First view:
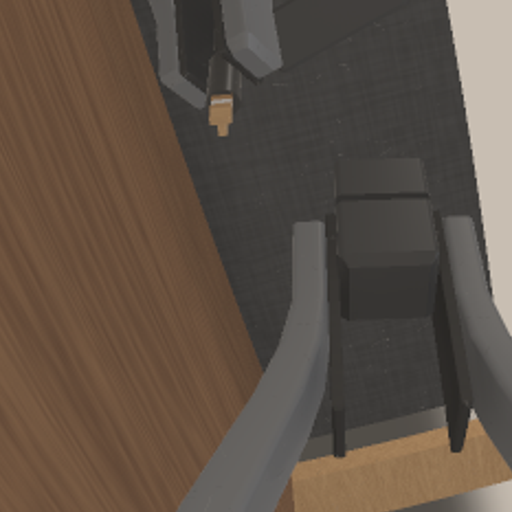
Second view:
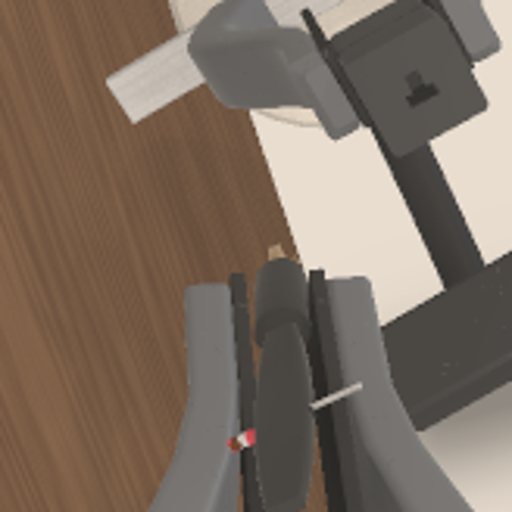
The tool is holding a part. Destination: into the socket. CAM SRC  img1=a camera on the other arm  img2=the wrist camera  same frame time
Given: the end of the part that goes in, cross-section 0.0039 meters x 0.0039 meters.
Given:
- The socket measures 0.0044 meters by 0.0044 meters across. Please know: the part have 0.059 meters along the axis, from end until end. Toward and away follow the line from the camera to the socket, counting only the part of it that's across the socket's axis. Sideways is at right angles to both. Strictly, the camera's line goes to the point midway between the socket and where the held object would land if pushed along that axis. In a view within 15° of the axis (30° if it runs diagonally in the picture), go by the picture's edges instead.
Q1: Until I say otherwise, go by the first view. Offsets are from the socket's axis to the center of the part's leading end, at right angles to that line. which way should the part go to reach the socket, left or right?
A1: right

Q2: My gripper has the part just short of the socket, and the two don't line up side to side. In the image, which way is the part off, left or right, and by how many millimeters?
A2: Left, 28.2 mm

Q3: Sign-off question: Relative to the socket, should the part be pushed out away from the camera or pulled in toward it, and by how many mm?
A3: Out away from the camera, 7.1 mm

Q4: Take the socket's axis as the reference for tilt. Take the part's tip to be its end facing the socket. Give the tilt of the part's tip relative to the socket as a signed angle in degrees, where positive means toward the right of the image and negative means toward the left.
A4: +2.4°

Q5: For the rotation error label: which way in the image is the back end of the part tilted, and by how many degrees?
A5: Left, 2.4°
